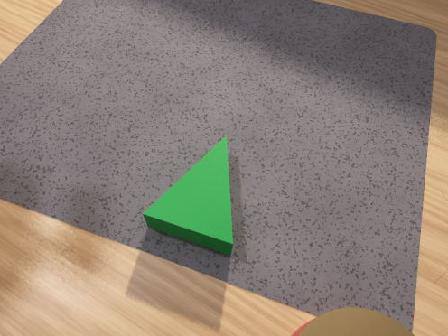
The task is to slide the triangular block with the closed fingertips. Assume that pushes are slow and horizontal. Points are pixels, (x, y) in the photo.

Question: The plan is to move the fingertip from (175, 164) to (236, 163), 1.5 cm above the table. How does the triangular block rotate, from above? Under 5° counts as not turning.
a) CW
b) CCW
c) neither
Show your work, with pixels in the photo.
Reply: In the photo, it goes mostly right.
The center of mass is at (201, 201).
The push's line passes above the center of mass.
Pushing right, above the center of mass, turns it clockwise.
Answer: a
